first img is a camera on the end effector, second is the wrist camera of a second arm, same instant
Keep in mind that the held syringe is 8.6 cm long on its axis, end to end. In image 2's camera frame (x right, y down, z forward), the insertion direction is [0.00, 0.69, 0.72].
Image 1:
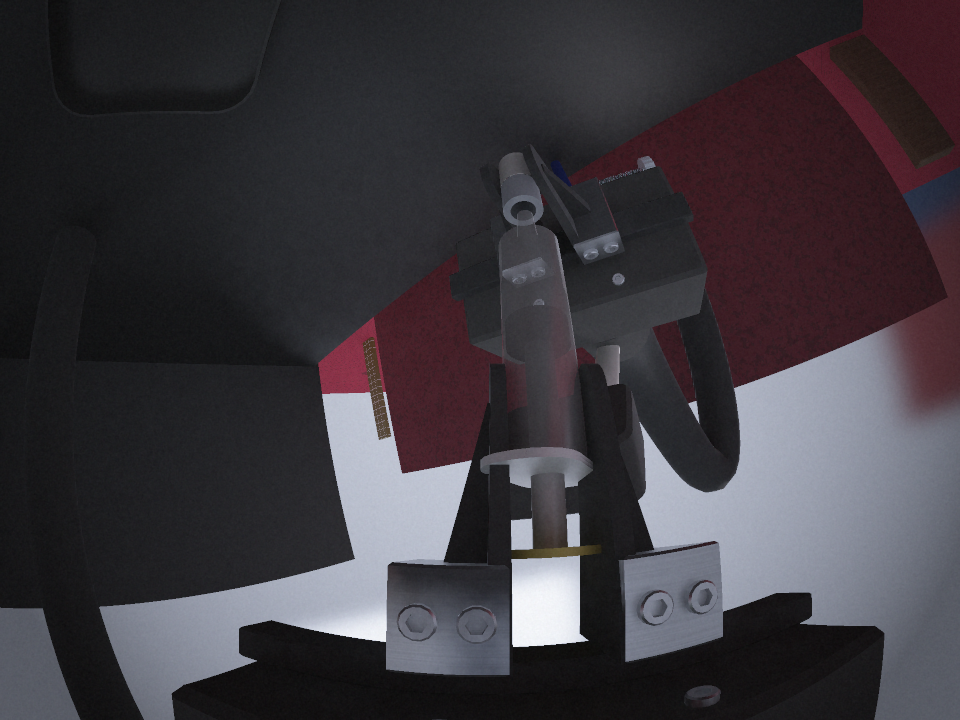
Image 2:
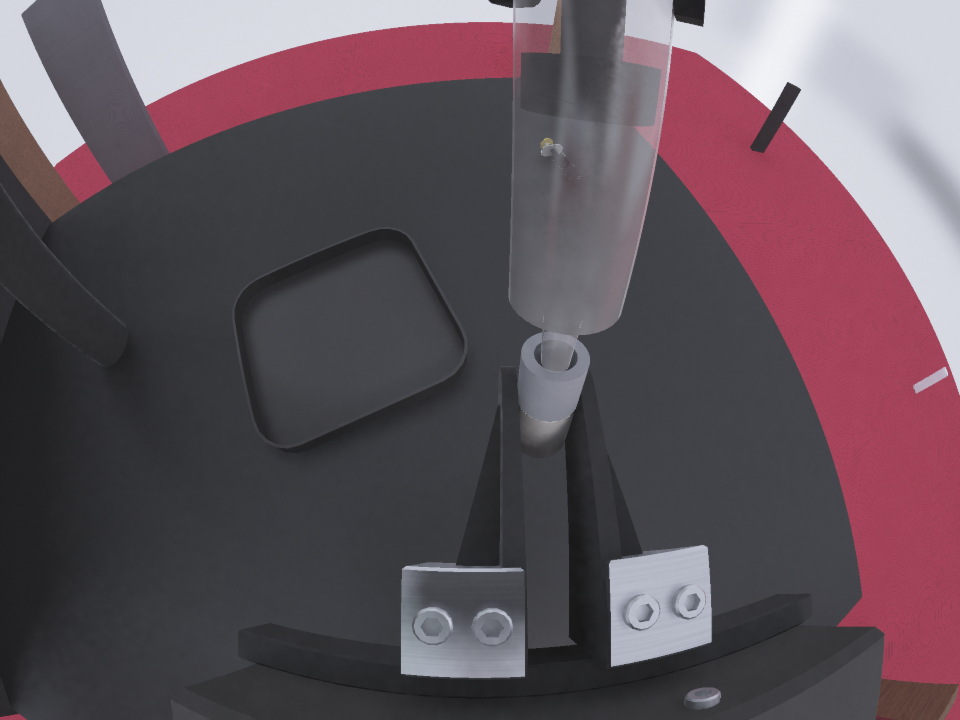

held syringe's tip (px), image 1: (524, 216)
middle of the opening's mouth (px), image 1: (523, 210)
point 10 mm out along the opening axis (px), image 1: (527, 234)
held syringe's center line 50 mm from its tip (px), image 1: (540, 375)
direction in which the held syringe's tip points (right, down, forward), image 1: [0.00, -0.88, 0.48]
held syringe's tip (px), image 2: (555, 362)
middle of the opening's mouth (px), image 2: (555, 355)
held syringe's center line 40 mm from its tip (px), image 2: (589, 87)
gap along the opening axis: 0.2 mm
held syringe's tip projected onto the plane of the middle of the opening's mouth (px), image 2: (555, 362)
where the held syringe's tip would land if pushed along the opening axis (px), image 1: (524, 215)

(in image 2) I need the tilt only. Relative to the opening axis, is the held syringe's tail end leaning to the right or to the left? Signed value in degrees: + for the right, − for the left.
-1.3

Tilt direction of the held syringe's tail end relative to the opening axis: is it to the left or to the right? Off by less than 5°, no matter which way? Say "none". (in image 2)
none

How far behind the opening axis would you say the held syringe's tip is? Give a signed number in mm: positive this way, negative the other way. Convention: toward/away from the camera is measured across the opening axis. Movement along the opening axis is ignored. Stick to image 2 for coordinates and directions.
-1.8

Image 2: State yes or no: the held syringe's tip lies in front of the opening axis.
yes
